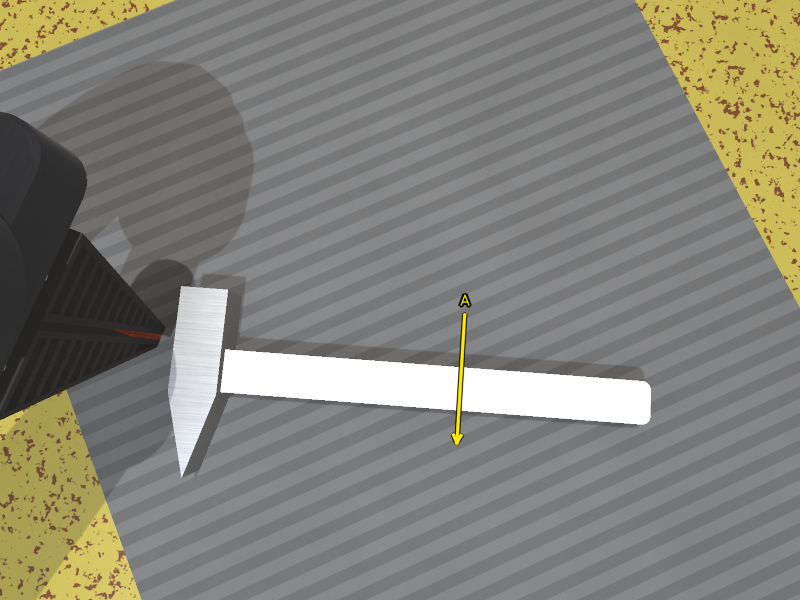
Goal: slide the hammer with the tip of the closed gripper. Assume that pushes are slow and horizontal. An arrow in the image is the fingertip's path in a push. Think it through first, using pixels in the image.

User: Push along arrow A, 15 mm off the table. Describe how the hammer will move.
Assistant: Center of mass: (234, 365)
Path: (464, 314) to (456, 442)
Looking along the push, its line passes 129 mm left of the center of mass.
Pushing on the left turns it clockwise.
Answer: It slides, and turns clockwise by about 20° (seen from above).
